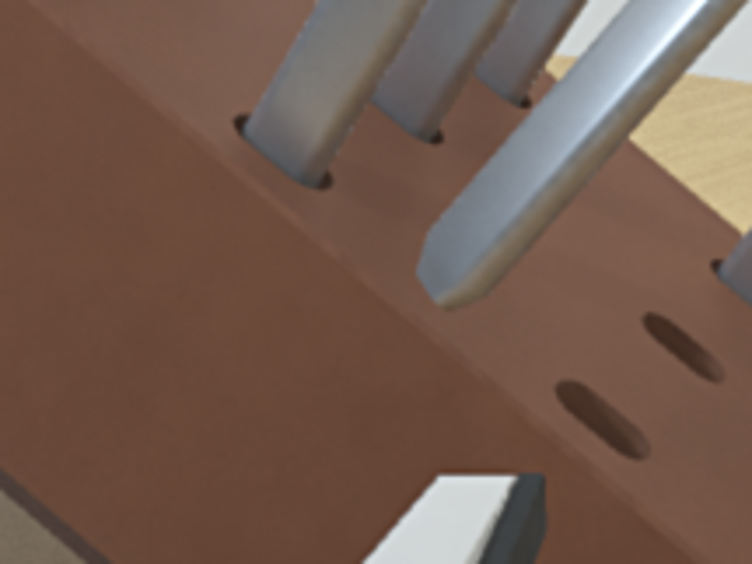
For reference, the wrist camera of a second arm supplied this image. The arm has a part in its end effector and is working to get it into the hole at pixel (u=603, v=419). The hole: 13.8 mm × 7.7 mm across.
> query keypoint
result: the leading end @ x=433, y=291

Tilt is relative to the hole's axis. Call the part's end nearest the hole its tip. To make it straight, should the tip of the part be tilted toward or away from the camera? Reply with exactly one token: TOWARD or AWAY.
AWAY
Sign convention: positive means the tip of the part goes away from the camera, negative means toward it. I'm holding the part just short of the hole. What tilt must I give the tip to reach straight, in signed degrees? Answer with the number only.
11
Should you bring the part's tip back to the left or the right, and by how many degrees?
The right, 6°
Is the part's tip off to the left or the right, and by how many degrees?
The left, 6°
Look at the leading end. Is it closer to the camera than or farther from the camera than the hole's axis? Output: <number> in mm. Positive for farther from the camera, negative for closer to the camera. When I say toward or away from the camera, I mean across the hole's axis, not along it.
-13.5
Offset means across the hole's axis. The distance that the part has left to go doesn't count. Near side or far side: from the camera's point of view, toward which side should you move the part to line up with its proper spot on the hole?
Far side
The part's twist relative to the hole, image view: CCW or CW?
CW
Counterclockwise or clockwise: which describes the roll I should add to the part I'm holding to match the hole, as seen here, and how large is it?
Counterclockwise, 33°.
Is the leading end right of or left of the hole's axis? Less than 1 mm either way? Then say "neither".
Left
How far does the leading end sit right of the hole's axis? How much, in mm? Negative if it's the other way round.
-23.4
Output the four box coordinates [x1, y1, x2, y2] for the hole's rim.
[555, 379, 650, 460]
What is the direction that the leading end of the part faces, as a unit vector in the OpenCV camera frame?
[-0.67, 0.71, 0.23]
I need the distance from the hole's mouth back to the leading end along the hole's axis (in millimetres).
8.2
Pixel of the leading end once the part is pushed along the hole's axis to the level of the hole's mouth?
x=396, y=346
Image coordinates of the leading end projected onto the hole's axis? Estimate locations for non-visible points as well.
x=641, y=369
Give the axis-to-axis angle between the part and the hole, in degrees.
12
